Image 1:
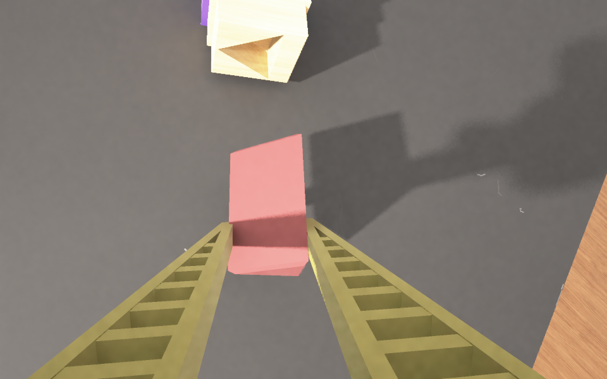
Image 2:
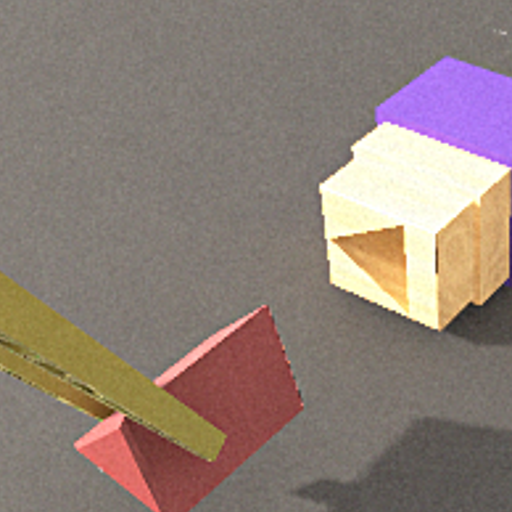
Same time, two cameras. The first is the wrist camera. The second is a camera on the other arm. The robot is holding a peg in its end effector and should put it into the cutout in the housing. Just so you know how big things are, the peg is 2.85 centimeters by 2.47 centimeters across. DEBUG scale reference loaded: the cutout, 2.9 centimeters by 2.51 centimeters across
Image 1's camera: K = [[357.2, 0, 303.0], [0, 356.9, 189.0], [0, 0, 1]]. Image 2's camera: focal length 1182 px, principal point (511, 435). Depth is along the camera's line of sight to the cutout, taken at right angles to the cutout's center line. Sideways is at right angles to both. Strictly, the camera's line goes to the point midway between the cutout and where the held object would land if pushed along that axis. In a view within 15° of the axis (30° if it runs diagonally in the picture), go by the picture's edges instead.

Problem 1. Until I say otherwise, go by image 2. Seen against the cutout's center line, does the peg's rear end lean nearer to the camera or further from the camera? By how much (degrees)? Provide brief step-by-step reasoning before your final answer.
If it were straight, the peg would be seen about 59° from end-on
It's seen about 60° from end-on
Its rear end leans 60 - 59 = 1° further from the camera, so its tip points nearer to the camera
Answer: 1 degree further
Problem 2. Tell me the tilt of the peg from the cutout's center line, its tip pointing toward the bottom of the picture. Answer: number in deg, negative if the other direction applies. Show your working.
Tip at (263, 347)
30 mm back along its center line: (168, 425)
If it were straight, that would be at (171, 427)
The difference has a component of 2.9 px toward the top of the picture
At about 4.81 px/mm, that's 2.9 / 4.81 = 0.6 mm
Its rear end leans asin(0.6 / 30) = 1° that way, so its tip points toward the bottom of the picture
Answer: 1
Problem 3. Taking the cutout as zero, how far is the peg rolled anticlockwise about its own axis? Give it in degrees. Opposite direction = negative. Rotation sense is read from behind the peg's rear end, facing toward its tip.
13
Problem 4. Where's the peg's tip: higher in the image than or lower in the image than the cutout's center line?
higher
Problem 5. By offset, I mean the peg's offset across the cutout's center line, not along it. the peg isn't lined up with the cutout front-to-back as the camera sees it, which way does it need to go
back, away from the camera
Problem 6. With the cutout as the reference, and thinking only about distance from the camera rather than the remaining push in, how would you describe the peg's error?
Closer to the camera than the target
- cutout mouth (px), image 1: (257, 55)
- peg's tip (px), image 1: (276, 150)
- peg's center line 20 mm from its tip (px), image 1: (277, 202)
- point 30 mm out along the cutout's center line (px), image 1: (259, 116)
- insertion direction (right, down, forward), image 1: [-0.07, -0.94, 0.34]
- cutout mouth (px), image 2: (380, 260)
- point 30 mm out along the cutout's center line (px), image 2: (306, 324)
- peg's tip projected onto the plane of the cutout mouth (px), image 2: (391, 238)
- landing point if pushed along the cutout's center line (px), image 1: (270, 43)
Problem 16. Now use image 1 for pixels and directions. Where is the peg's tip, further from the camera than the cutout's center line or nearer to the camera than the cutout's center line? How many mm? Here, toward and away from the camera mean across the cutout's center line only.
7.3 mm nearer
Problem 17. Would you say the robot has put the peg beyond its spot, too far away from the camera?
No
